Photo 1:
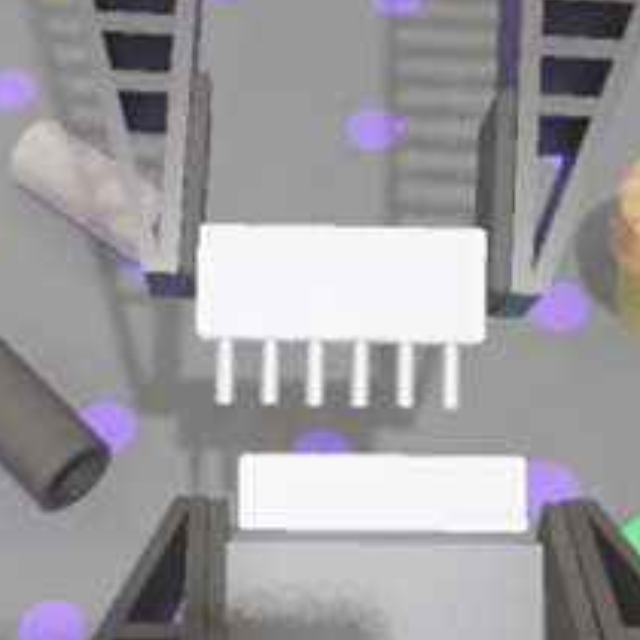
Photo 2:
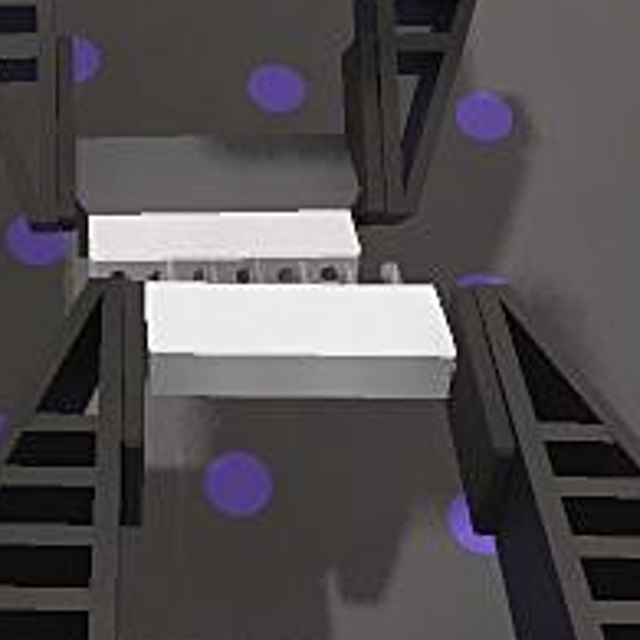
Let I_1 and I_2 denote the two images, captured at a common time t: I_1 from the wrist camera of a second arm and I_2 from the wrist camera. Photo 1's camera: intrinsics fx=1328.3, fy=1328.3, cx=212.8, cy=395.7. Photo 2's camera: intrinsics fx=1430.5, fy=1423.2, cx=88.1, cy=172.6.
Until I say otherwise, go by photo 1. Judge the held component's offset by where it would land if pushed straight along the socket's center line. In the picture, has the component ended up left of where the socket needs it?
Yes

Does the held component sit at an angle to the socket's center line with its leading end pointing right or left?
Left

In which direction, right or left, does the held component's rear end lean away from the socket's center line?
Right

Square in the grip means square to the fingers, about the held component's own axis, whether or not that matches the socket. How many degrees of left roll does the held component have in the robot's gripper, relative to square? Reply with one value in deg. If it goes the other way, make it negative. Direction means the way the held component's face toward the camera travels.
1

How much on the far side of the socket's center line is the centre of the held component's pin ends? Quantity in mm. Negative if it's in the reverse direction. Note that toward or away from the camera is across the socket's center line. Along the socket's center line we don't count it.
-6.7

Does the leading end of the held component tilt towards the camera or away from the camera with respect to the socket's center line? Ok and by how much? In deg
Away, 6°

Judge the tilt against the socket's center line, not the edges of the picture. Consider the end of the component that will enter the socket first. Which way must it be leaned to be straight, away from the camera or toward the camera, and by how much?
Toward the camera, 6°

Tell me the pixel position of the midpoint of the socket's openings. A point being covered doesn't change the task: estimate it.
[379, 458]

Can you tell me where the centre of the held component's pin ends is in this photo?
[336, 404]

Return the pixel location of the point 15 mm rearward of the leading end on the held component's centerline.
[339, 272]

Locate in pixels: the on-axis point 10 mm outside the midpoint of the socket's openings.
[378, 374]

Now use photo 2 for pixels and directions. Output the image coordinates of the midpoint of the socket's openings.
[224, 278]

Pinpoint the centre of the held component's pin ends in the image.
[278, 267]

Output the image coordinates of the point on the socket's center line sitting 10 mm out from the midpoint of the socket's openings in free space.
[232, 335]

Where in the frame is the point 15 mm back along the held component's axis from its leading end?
[295, 348]

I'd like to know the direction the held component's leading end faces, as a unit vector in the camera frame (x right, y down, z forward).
[0.00, -0.51, 0.86]

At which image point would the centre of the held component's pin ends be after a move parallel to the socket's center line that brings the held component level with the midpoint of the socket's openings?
[272, 237]

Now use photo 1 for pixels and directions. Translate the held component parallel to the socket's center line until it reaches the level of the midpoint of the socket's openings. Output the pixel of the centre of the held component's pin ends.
[337, 452]

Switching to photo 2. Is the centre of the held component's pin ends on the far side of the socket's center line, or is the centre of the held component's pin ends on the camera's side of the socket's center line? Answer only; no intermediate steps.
Camera's side

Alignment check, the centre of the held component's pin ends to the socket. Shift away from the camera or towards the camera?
Away
